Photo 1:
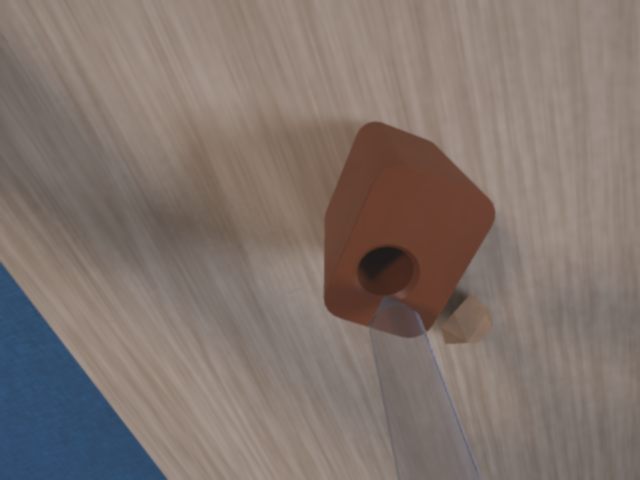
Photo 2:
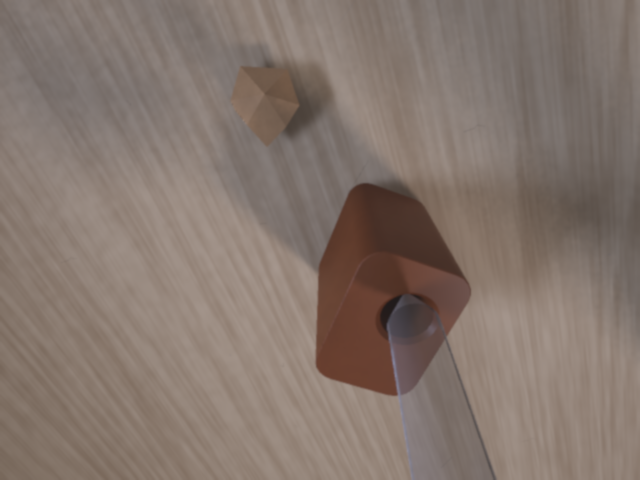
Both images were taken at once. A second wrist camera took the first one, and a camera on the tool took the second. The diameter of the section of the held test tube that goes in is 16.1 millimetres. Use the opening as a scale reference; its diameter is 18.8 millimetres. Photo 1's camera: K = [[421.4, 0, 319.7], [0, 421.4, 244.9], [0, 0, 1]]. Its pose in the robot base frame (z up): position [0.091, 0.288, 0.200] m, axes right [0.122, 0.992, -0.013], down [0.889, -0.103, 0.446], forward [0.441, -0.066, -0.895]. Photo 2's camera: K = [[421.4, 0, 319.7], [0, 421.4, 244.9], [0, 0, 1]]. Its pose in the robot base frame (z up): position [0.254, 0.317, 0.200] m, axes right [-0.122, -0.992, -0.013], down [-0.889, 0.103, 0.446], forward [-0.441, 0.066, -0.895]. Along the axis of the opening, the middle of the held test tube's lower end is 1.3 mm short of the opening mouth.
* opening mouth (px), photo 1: (385, 274)
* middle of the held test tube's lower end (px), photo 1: (388, 300)
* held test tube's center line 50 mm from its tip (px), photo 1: (422, 423)
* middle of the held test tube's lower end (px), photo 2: (407, 298)
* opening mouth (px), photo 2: (407, 319)
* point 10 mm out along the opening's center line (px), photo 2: (412, 338)
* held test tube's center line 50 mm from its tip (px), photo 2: (438, 421)
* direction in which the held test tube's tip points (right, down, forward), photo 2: [0.04, -0.45, 0.89]
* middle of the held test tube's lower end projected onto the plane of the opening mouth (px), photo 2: (406, 296)
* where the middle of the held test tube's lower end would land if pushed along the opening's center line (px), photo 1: (387, 298)

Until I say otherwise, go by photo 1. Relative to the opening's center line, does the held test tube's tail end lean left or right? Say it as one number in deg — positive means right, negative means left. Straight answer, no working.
+2

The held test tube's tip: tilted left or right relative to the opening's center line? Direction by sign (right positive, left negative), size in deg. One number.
-2

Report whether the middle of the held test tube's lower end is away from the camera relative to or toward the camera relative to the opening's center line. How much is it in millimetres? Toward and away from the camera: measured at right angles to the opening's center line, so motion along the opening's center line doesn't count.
away, 9 mm

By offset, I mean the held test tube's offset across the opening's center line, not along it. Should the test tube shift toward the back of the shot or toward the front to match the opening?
Toward the front
